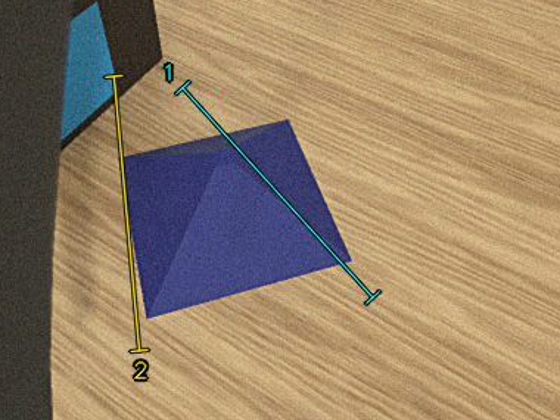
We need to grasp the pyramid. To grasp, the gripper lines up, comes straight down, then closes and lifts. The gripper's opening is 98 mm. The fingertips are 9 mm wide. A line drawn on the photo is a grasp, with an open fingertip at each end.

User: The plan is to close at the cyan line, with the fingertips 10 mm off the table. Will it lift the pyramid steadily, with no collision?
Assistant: No
